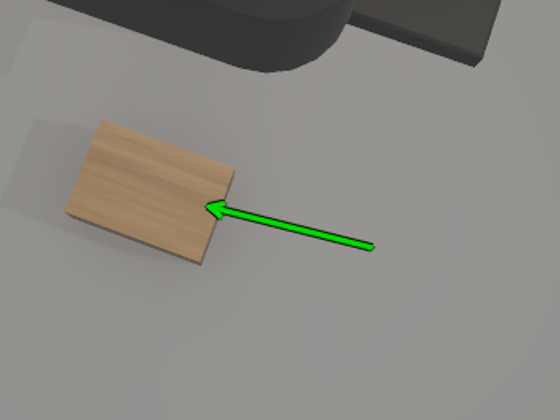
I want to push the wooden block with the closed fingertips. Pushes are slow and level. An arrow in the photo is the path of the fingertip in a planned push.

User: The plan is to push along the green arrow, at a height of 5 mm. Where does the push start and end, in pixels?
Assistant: From [371, 247] to [209, 206]

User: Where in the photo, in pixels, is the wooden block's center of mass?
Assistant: [151, 193]

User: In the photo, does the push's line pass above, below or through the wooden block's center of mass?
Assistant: Through it

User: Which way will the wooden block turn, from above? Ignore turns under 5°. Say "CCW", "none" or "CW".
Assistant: none
